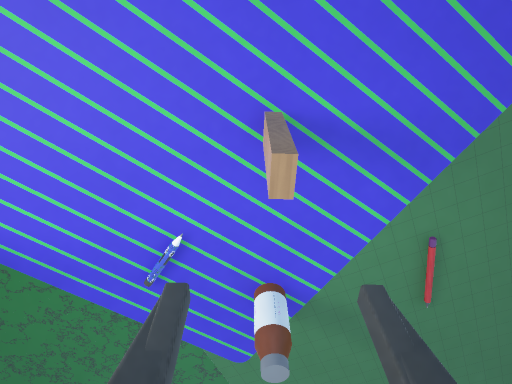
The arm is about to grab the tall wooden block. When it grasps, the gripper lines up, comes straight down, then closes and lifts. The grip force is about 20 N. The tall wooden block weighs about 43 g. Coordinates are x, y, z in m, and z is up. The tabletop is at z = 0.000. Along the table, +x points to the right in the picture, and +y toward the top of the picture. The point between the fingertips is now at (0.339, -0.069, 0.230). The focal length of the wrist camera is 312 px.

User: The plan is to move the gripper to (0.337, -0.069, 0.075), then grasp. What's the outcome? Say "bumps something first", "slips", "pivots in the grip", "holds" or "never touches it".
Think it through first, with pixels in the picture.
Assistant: Open fingertips: (222, 150) and (297, 151)
Their height above the table: 0.075 m
Way in: clear.
The fingers overlap it by 0.048 m from their tips.
Width at the pads: 0.023 m
Once gripped, the pads press on it head-on.
Weight: about 43 g
Center of mass: (276, 147), 0.001 m horizontally from the middle of where it's gripped
The pads can hold that.
Answer: holds

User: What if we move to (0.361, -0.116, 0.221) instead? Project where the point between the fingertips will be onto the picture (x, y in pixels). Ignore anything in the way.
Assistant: (319, 355)

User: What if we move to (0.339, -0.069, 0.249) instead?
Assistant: (278, 338)
